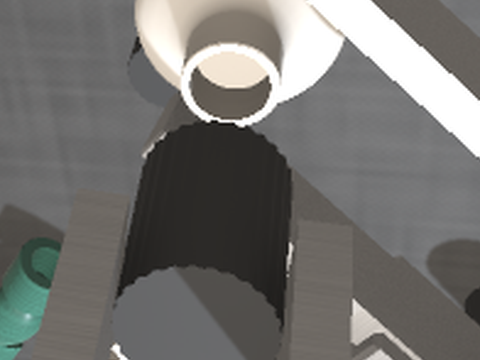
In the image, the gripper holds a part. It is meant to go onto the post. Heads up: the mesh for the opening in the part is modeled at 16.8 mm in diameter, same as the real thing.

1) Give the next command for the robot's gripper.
It's lined up and straight, so guide it straight on.

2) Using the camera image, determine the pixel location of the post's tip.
(229, 86)

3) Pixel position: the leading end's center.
(216, 182)

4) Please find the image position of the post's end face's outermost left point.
(180, 80)

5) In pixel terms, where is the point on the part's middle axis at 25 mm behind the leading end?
(199, 304)

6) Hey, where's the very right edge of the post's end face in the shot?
(280, 93)

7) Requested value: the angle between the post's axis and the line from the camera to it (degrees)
33°

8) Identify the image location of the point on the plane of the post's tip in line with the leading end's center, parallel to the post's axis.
(229, 87)

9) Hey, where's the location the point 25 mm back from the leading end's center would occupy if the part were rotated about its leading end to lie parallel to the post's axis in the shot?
(199, 304)
